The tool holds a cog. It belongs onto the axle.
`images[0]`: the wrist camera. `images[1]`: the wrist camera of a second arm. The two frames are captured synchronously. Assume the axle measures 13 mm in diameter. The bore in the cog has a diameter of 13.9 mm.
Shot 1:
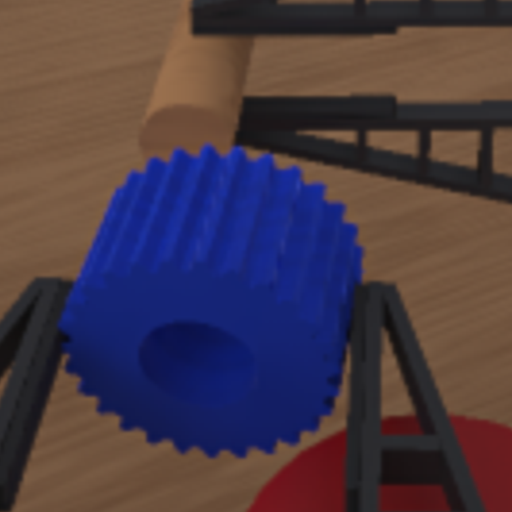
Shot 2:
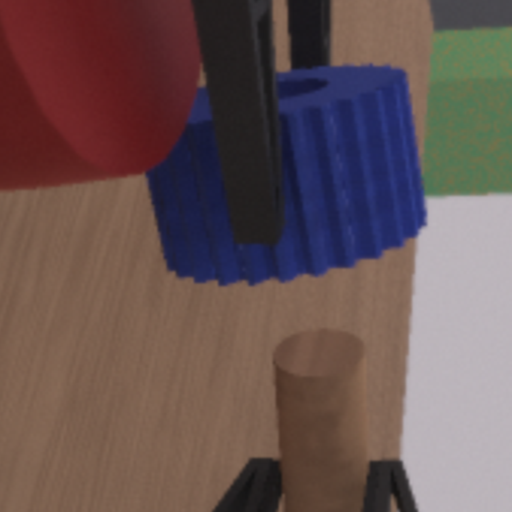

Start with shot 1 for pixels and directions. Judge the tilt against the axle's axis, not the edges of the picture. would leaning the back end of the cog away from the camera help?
no
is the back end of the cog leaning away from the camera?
yes
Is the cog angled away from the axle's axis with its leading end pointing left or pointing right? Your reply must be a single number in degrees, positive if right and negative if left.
5
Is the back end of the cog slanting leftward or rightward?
It slants leftward.
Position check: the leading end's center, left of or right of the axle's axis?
right
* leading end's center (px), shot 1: [234, 246]
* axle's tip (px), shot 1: [185, 144]
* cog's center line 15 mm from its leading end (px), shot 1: [206, 339]
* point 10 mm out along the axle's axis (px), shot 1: [174, 185]
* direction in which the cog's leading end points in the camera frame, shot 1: [0.12, -0.53, 0.84]
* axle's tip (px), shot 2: [319, 351]
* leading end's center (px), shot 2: [298, 236]
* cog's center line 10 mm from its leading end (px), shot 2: [284, 160]
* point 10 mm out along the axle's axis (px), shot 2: [316, 289]
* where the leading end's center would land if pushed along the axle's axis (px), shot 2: [306, 388]
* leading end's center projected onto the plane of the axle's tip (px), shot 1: [252, 147]
